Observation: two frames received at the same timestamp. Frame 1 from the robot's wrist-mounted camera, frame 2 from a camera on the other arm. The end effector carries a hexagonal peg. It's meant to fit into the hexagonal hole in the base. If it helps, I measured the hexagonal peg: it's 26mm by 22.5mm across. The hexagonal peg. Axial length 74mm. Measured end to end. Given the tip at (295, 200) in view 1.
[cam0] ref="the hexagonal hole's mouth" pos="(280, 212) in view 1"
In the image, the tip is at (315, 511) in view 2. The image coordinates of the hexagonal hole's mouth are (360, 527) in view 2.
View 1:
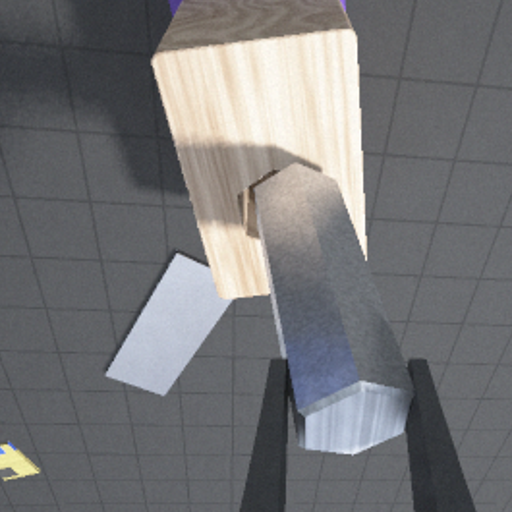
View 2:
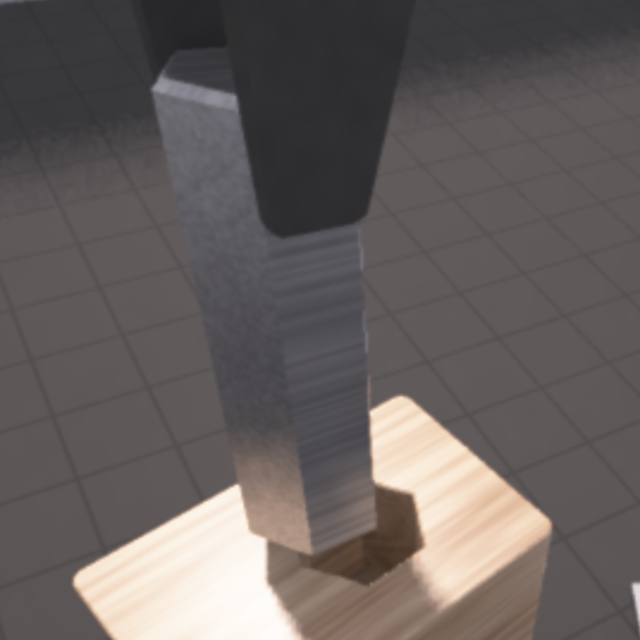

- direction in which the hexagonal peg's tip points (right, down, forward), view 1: [-0.19, -0.73, 0.65]
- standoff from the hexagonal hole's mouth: 5.4 mm
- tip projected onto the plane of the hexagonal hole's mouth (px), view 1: (294, 191)

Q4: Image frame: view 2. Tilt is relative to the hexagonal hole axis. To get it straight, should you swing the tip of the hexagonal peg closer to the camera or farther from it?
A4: farther

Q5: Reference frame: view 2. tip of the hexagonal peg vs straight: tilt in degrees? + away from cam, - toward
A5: -8.8°
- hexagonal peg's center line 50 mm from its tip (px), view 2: (281, 256)
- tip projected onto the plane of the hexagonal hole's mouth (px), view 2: (319, 528)

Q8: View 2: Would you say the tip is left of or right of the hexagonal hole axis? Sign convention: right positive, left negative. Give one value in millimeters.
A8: -7.7

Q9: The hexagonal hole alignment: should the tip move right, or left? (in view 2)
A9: right

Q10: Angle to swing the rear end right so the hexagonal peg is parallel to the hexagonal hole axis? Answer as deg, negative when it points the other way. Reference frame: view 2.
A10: -3.3

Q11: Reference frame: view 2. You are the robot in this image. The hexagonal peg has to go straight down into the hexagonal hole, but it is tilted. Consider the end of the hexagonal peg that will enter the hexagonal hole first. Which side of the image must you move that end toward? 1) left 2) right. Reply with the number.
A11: 2
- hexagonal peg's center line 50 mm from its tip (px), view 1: (331, 333)

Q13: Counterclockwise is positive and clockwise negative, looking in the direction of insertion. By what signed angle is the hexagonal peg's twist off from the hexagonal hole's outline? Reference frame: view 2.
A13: -5.5°

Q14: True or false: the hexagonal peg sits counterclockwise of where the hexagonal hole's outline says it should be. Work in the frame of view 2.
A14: False.
